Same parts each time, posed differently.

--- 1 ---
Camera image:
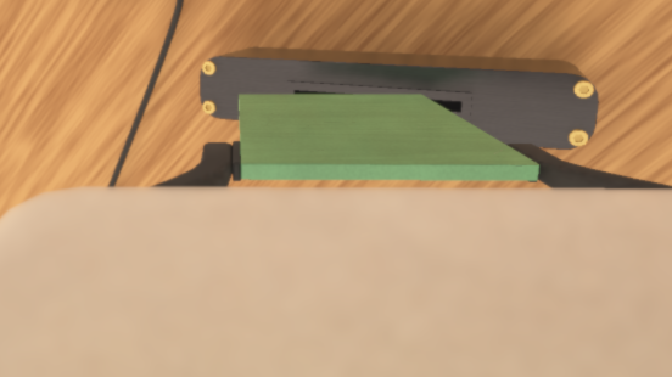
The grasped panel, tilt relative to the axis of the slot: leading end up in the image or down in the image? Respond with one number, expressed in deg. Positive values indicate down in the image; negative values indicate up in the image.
0

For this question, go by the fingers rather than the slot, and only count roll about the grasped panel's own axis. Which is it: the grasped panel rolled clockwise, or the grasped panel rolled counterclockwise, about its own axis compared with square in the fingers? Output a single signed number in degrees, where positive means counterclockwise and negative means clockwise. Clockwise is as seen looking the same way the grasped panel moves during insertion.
0

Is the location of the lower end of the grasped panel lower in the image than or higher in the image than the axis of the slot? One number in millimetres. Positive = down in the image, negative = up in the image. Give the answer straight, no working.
-5.4

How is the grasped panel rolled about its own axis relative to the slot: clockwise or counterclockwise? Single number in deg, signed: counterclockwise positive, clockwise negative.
0

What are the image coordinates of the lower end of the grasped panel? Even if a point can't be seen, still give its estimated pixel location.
(330, 99)

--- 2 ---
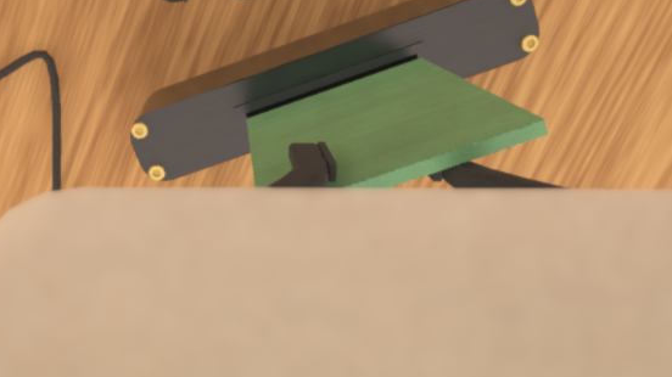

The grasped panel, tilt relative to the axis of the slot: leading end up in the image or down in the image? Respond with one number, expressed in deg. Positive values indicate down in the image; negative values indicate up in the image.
0

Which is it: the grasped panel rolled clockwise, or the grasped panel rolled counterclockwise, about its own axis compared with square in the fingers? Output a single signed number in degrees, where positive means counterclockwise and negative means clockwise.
20

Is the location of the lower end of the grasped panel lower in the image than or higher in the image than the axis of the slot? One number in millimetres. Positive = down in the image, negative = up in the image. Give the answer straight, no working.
0.1

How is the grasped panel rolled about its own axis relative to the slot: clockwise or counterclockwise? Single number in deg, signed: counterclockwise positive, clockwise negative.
0

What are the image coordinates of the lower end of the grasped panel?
(334, 93)

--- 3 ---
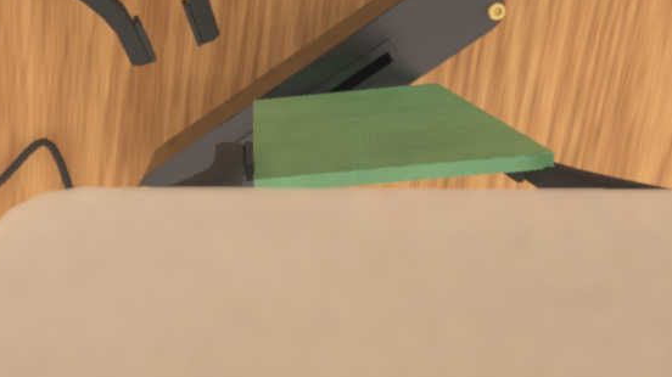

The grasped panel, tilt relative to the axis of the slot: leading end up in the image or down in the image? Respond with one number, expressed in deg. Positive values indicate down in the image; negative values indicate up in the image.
-1

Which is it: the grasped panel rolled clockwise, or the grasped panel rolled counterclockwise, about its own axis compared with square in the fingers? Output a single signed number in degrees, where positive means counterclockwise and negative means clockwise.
6

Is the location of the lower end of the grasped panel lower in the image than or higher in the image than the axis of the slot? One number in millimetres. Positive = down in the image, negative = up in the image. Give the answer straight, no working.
-5.5

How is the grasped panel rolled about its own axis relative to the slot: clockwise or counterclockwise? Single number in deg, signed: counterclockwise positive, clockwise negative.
-29

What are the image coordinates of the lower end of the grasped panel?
(344, 96)

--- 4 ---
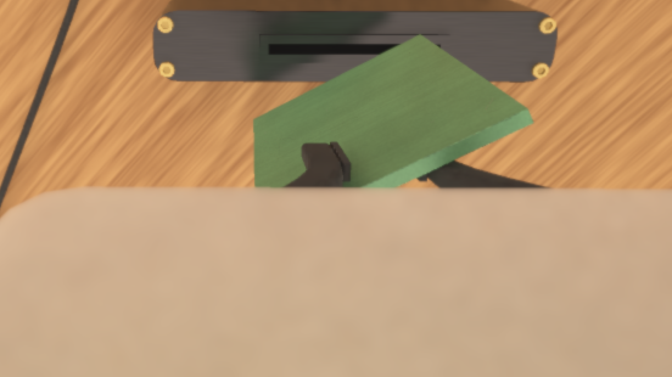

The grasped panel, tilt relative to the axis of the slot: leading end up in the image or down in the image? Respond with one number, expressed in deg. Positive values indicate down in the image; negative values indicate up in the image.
2

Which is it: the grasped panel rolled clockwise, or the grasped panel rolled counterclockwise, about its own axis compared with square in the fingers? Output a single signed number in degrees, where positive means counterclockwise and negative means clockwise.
29

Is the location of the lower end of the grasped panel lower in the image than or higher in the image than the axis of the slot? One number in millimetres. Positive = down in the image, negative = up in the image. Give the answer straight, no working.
7.2

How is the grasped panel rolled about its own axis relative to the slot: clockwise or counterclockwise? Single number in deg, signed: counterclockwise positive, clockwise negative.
29

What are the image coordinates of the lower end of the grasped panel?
(336, 82)

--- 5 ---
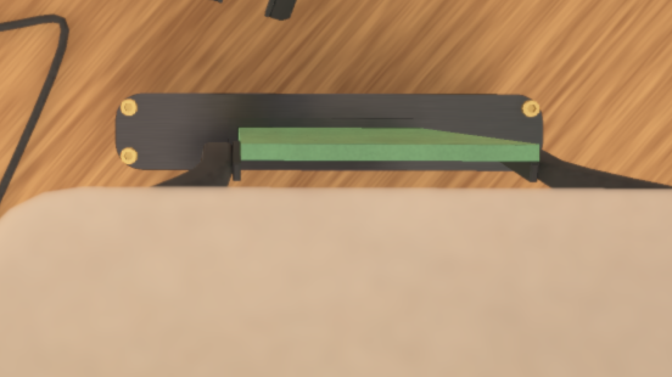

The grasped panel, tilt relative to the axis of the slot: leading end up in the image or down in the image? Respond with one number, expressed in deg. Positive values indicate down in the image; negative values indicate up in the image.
0

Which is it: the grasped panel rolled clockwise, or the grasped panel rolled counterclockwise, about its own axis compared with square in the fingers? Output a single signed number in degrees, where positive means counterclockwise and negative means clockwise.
0

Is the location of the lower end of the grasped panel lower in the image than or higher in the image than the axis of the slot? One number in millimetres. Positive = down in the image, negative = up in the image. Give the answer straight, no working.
-0.2

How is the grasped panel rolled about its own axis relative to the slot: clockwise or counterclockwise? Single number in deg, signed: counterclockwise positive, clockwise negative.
0

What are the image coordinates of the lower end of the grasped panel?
(329, 132)

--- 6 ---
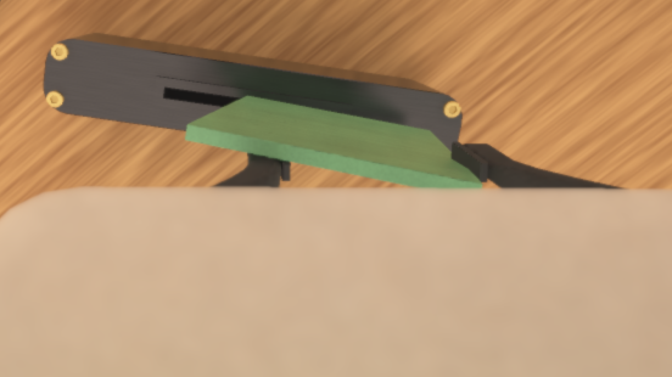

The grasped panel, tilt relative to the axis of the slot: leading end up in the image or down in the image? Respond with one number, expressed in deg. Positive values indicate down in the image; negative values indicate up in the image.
4

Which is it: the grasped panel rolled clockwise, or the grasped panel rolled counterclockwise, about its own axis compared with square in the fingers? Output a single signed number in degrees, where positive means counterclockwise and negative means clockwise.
-10

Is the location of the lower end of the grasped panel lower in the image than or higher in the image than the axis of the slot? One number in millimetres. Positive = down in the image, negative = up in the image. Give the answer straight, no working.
3.4

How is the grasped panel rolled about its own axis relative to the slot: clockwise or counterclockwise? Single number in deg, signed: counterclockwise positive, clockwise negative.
-1

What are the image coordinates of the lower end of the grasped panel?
(335, 117)

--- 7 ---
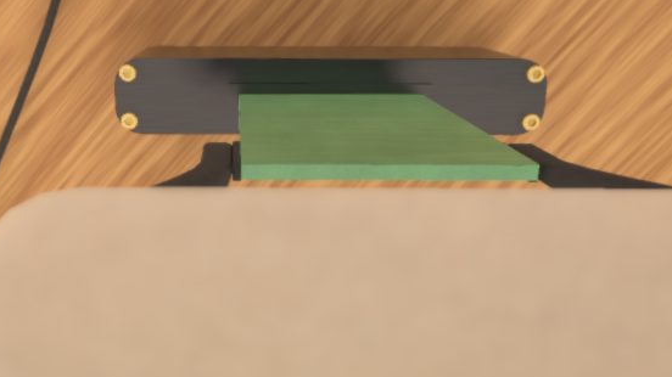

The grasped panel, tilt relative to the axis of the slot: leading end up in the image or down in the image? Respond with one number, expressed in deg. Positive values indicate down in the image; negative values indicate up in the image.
0

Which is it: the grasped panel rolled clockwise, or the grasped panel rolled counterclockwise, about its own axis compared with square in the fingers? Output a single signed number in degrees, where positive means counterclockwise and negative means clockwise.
0

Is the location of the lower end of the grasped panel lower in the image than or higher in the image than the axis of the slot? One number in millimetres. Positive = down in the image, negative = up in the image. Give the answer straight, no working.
0.0

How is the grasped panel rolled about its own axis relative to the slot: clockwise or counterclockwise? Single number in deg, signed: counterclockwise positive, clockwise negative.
0

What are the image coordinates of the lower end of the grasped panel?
(330, 99)

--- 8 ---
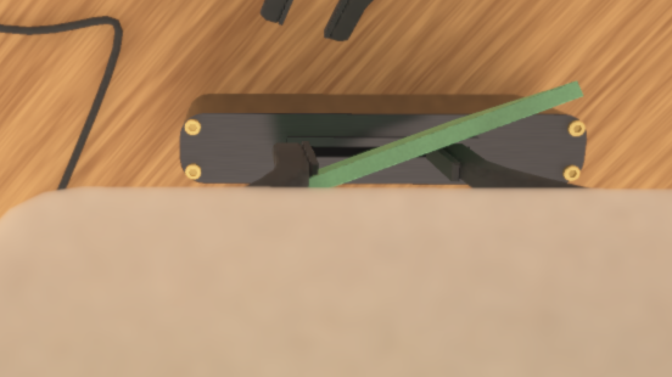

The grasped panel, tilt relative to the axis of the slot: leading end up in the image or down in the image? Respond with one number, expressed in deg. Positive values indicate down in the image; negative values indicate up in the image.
18

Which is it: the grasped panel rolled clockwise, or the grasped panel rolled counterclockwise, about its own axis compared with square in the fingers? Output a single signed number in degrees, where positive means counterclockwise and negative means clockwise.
20

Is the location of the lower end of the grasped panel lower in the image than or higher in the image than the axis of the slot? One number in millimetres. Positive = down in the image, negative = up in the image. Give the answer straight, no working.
-2.2

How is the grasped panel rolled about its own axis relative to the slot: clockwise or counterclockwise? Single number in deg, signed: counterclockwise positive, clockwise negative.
20

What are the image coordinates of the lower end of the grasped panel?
(370, 155)
